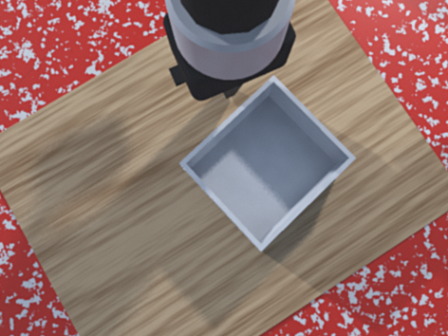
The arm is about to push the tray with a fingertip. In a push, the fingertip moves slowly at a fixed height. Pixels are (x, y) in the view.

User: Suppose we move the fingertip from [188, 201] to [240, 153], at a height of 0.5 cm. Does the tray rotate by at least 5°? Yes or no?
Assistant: Yes
